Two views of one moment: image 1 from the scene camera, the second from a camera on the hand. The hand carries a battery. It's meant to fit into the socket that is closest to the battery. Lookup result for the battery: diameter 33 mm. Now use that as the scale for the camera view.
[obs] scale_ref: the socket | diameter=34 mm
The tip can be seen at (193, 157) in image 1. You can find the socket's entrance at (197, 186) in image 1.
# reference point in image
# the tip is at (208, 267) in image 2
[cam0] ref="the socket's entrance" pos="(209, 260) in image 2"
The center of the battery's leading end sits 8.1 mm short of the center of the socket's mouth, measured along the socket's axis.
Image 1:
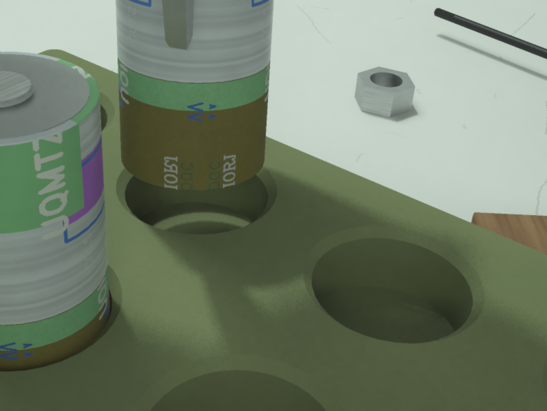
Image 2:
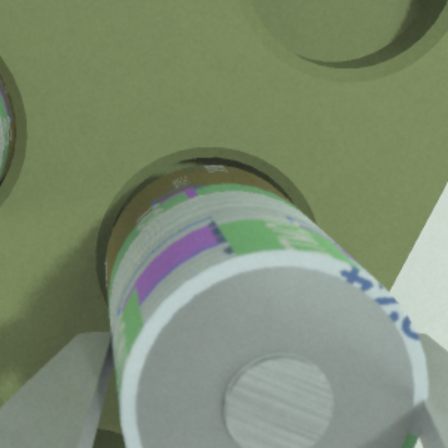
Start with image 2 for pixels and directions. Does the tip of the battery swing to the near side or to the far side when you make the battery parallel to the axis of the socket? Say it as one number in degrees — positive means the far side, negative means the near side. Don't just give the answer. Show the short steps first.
If it were straight, the battery would be seen about 16° from end-on
It's seen about 15° from end-on
Its tail end leans 16 - 15 = 1° to the near side, so its tip points to the far side
So: -1
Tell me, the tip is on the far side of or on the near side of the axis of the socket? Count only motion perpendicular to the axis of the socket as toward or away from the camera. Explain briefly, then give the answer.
Image 2: tip at (208, 267), socket at (209, 260)
Image 1: tip at (193, 157), socket at (197, 186)
Let g be the gap along the axis, d the offset away from image 2's camera, and s the offset to the right in image 2
s ≈ -0.3 mm
In image 2 it looks 1.1 mm out along the axis: 0.26 g + 0.97 d = 1.1
In image 1 it looks 6.7 mm out along the axis: 0.83 g - 0.05 d + 0.55 s = 6.7
Solving: g = 8.2 mm, d = -1.1 mm
So: Near side
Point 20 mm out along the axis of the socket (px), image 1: (199, 111)
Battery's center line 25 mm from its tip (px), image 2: (230, 310)
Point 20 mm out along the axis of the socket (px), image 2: (215, 294)
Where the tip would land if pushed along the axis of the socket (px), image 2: (206, 254)
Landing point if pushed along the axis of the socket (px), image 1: (192, 186)
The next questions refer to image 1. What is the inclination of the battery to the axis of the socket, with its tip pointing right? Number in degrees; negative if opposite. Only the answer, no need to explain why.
+1
